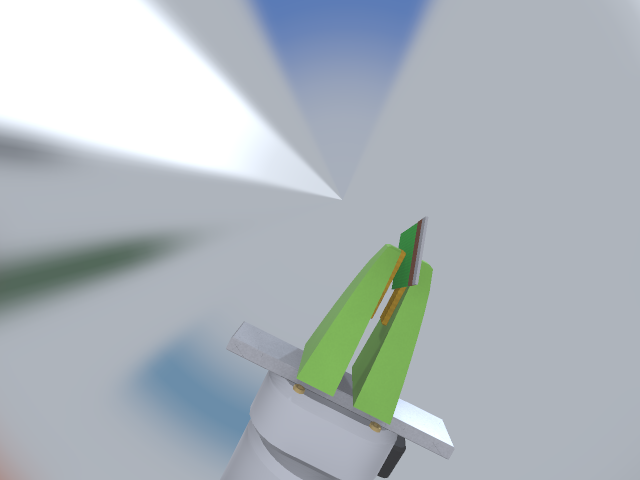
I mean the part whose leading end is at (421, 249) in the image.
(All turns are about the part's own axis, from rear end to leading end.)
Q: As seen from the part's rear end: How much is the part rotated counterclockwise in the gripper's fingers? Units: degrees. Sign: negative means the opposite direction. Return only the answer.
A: -15
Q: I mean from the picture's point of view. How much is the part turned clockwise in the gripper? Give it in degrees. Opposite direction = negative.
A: -15
